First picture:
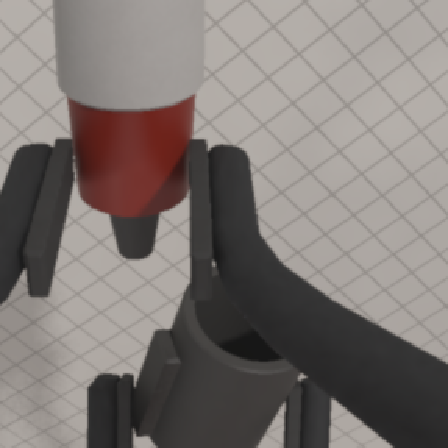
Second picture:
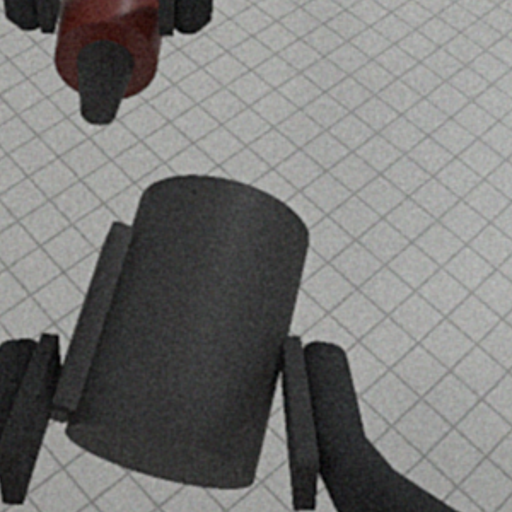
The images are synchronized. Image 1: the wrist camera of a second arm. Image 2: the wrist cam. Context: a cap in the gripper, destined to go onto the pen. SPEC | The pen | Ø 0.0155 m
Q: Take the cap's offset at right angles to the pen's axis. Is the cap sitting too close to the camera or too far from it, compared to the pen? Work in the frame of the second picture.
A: Too far
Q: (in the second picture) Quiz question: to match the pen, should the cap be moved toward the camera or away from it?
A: Toward it
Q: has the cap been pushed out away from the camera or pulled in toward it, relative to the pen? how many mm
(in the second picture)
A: pushed out away from the camera, 2.6 mm
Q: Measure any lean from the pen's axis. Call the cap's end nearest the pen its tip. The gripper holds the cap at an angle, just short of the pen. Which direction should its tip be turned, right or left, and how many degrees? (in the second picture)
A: Left, 12 degrees
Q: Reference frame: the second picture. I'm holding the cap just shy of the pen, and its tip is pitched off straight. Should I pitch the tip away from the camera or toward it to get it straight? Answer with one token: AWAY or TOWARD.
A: AWAY
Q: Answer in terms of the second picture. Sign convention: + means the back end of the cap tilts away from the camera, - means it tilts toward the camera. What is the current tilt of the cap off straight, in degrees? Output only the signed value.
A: +12
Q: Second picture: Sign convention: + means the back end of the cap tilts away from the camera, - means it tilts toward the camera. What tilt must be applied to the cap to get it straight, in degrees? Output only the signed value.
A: -12
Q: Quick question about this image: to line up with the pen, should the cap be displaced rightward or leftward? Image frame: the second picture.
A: It should be displaced leftward.
